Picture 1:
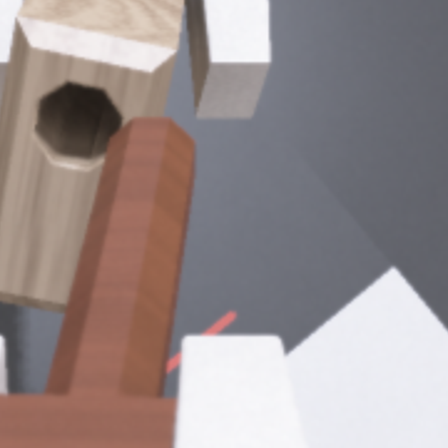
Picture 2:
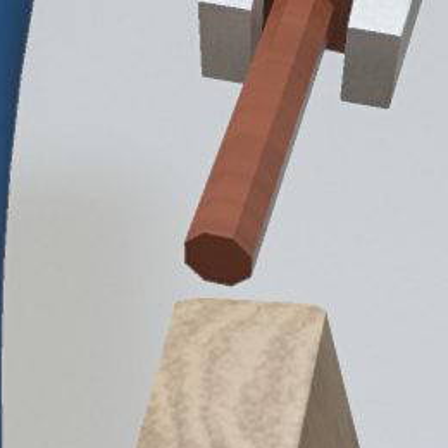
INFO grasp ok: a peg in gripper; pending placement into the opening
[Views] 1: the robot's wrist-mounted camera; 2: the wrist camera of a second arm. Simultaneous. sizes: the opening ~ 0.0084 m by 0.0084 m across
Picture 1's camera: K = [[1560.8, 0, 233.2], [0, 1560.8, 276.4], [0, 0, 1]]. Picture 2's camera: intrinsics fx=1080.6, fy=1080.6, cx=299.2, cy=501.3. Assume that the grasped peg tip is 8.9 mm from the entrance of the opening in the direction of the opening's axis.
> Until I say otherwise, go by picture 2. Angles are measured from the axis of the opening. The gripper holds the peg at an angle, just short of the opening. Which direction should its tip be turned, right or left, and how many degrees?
Right, 3.3 degrees
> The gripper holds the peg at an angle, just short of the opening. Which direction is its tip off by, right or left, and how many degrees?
Left, 3.3 degrees
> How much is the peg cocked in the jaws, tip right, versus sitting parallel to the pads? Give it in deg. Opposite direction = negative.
-2.3
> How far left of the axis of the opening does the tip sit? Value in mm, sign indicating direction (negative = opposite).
7.8
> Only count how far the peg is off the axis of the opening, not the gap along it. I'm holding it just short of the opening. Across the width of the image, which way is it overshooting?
To the left.
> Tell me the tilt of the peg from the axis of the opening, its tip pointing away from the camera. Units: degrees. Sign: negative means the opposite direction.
-7.2
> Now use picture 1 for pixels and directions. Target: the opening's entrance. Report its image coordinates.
(77, 126)
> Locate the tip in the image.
(152, 155)
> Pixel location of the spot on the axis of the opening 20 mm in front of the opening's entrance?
(56, 195)
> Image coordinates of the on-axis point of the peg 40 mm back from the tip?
(104, 400)
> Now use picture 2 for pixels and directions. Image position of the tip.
(217, 260)
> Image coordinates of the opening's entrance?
(270, 337)
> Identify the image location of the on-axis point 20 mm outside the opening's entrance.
(302, 195)
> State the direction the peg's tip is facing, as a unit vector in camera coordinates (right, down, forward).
[-0.21, 0.84, -0.51]
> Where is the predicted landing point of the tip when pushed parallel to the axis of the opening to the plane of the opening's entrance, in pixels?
(201, 325)
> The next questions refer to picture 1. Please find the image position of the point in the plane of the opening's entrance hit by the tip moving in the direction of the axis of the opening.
(157, 127)
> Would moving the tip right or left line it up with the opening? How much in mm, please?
Left, 7.7 mm
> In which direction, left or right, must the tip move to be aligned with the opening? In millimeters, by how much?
Left, 7.7 mm
